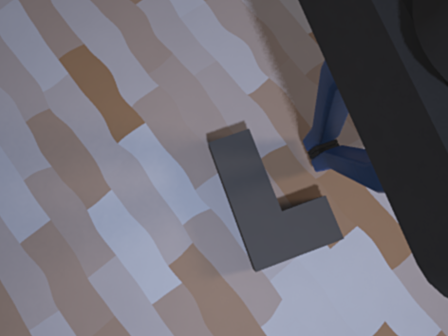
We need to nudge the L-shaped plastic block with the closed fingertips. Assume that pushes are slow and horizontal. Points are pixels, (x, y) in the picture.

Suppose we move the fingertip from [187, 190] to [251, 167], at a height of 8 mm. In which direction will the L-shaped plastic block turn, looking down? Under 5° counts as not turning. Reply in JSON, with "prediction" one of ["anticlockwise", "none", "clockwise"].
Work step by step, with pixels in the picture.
In the picture, it goes mostly right.
The center of mass is at [265, 205].
The push's line passes above the center of mass.
Pushing right, above the center of mass, turns it clockwise.
Answer: {"prediction": "clockwise"}
